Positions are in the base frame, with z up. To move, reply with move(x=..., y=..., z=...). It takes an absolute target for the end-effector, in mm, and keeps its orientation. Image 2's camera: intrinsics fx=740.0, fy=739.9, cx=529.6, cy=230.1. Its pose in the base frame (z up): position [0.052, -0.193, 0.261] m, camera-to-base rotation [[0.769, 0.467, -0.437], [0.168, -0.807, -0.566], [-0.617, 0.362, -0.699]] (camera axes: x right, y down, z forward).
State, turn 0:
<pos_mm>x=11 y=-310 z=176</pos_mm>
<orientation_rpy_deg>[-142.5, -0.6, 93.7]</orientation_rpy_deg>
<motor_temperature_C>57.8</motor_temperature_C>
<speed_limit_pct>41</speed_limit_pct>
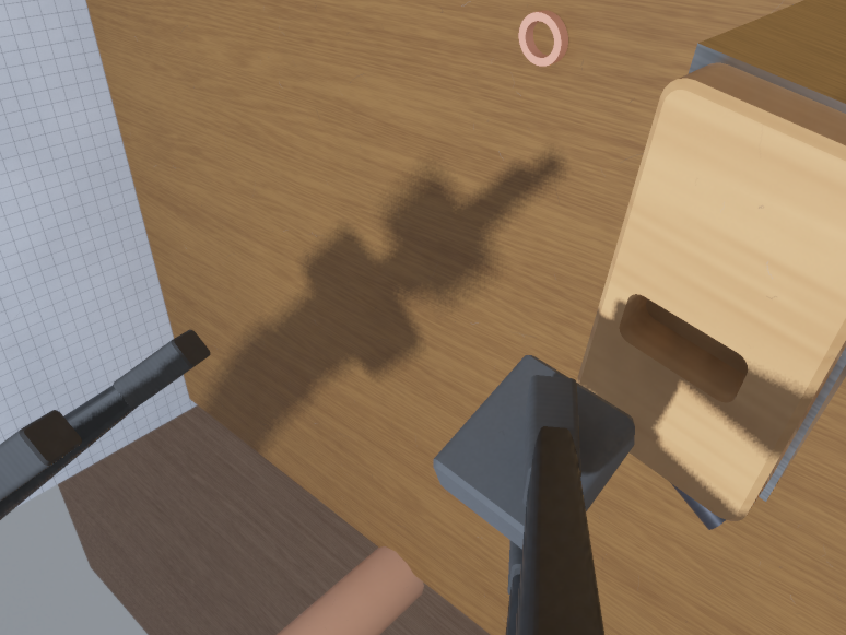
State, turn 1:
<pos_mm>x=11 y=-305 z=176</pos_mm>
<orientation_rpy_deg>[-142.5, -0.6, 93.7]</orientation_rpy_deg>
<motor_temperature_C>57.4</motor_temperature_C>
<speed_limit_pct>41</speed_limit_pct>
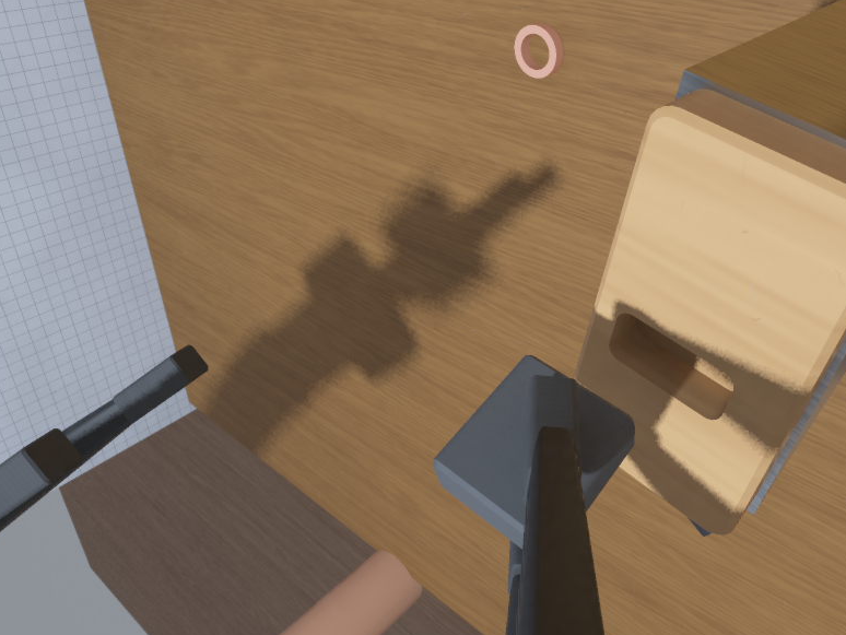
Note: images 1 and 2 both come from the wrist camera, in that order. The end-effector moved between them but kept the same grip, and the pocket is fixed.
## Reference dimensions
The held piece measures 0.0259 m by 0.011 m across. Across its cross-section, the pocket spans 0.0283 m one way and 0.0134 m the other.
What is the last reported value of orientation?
[-142.5, -0.6, 93.7]

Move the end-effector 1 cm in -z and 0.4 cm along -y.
move(x=11, y=-309, z=166)
